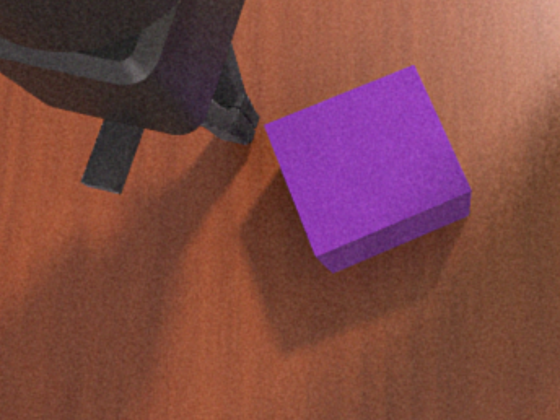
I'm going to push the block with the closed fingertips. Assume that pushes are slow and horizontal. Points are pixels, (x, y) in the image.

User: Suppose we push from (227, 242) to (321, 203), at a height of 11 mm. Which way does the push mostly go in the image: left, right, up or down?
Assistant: right

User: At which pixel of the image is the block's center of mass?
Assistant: (372, 172)

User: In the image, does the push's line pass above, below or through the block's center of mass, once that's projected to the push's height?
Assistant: Through it

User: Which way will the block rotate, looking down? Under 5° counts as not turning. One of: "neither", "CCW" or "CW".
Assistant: neither
